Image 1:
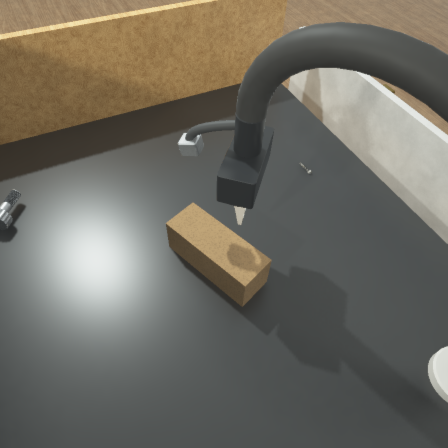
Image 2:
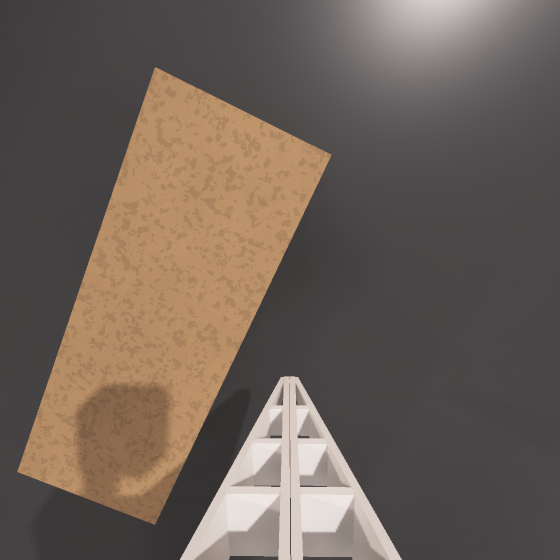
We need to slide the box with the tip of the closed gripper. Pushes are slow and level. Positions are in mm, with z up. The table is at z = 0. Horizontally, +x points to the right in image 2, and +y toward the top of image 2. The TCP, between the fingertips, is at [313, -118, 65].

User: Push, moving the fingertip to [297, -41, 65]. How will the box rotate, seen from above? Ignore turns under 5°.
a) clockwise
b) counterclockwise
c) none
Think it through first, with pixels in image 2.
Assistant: The push goes from [289, 382] to [248, 204].
In image 2, it goes mostly up.
The center of mass is at [180, 305]. Projected to the push's height, it's at [160, 326].
The push's line passes right of the center of mass.
Pushing up, right of the center of mass, turns it counterclockwise.
Answer: b
